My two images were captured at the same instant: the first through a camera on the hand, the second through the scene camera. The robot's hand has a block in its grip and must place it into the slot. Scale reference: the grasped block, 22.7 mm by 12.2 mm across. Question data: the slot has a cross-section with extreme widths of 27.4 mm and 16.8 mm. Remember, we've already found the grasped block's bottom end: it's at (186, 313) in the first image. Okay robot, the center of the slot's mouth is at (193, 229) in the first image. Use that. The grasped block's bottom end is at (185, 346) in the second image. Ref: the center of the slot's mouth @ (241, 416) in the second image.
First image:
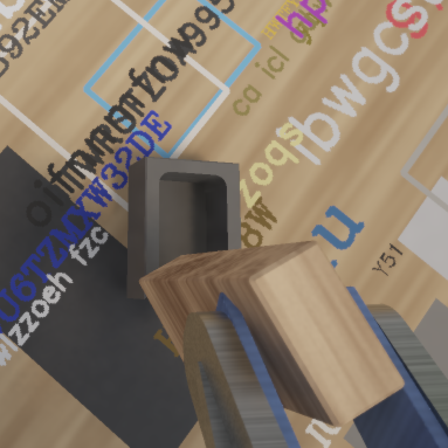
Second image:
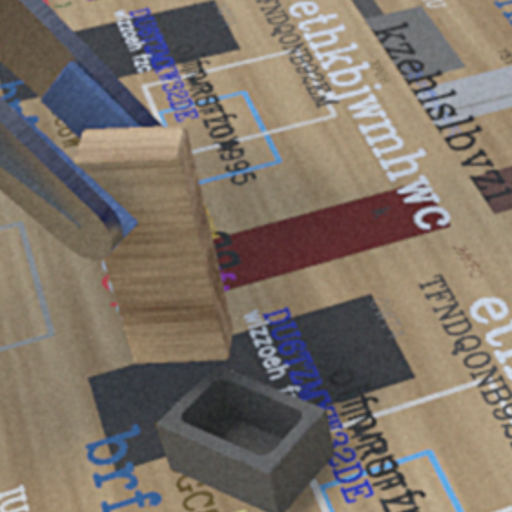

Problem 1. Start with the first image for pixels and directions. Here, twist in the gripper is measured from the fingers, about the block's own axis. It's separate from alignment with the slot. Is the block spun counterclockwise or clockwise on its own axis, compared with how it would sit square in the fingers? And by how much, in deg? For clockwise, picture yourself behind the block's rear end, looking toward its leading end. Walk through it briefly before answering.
Across its leading end, its midline runs from (161, 269) to (212, 359)
Square in the fingers, that would run from (181, 263) to (192, 365)
So it's rolled about 25° counterclockwise
Final answer: 25 degrees counterclockwise
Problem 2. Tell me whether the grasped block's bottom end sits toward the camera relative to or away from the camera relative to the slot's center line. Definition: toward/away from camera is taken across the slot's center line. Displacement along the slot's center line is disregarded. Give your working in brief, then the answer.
The first image: leading end at (186, 313), slot at (193, 229)
The second image: leading end at (185, 346), slot at (241, 416)
Let g be the gap along the axis, d the offset away from the first image's camera, and s the offset downward in the first image
s ≈ 18.8 mm
In the first image it looks -6.2 mm out along the axis: 0.33 g + 0.93 d - 0.14 s = -6.2
In the second image it looks 20.2 mm out along the axis: 0.7 g - 0.54 d + 0.46 s = 20.2
Solving: g = 10.6 mm, d = -7.6 mm
Final answer: toward
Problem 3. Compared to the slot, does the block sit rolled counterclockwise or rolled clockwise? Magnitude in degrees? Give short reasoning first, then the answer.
Across its leading end, its midline runs from (161, 269) to (212, 359)
Matched to the slot, that would run from (186, 264) to (186, 365)
So it's rolled about 32° counterclockwise
Final answer: 32 degrees counterclockwise
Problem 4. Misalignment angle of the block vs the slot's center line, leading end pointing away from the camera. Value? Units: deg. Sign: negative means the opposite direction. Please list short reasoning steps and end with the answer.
If it were straight, the block would be seen about 18° from end-on
It's seen about 18° from end-on
Its rear end leans 18 - 18 = 0°
Final answer: 0
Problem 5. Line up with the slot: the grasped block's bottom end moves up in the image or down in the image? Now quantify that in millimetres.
18.8 mm up
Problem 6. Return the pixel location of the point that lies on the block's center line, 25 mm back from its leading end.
(229, 319)
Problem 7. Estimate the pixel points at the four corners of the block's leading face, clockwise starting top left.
(140, 281), (181, 257), (232, 346), (191, 371)
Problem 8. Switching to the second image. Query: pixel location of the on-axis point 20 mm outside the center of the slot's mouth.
(227, 358)
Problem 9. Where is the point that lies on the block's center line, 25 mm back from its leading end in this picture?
(164, 269)
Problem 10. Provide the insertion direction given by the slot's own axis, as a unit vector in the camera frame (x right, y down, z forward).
[0.01, 0.72, 0.70]
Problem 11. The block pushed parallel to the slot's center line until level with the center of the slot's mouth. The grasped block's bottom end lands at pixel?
(193, 376)
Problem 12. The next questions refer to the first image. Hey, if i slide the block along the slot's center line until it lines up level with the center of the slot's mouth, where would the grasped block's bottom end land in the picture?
(171, 311)
